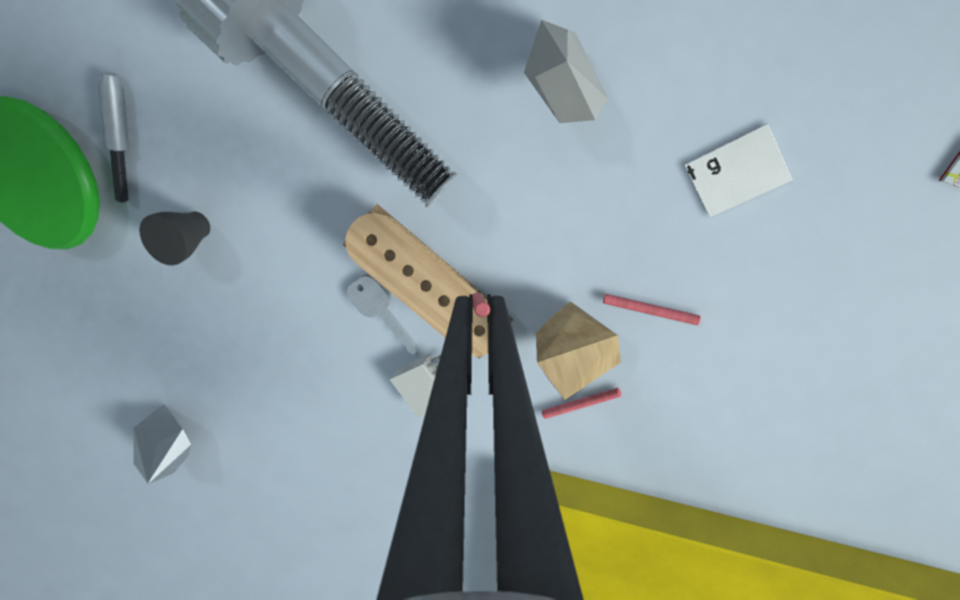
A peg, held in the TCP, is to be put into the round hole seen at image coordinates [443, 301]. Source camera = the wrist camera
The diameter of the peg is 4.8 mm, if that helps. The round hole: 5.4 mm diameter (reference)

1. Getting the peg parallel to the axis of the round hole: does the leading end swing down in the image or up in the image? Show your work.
Leading end at x=476, y=298
30 mm back along its center line: x=480, y=305
If it were straight, that would be at x=477, y=308
The difference has a component of 2.4 px up in the image
At about 2.97 px/mm, that's 2.4 / 2.97 = 0.8 mm
Its rear end leans asin(0.8 / 30) = 2° that way, so its leading end points down in the image
=> Up

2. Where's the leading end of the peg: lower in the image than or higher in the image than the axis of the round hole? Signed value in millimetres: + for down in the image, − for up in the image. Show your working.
Leading end at x=476, y=298, round hole at x=443, y=301
Gap along the axis ≈ 39.0 mm
Pushed straight in, it lands at x=475, y=289
Its miss has a component of 11.5 px up in the image
Scale that way ≈ 2.18 px/mm
Offset = 11.5 / 2.18 = 5.3 mm
=> -5.3

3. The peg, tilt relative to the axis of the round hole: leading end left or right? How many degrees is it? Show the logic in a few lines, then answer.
Leading end at x=476, y=298
30 mm back along its center line: x=480, y=305
If it were straight, that would be at x=477, y=308
The difference has a component of 2.6 px right
At about 2.99 px/mm, that's 2.6 / 2.99 = 0.9 mm
Its rear end leans asin(0.9 / 30) = 2° that way, so its leading end points left
=> 2 degrees left

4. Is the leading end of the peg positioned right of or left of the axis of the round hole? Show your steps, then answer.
Leading end at x=476, y=298, round hole at x=443, y=301
Gap along the axis ≈ 39.0 mm
Pushed straight in, it lands at x=475, y=289
Its miss has a component of 32.1 px right
Scale that way ≈ 2.19 px/mm
Offset = 32.1 / 2.19 = 14.7 mm
=> Right
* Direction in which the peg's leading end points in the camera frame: [-0.05, -0.08, 1.00]
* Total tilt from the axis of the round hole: 2 degrees
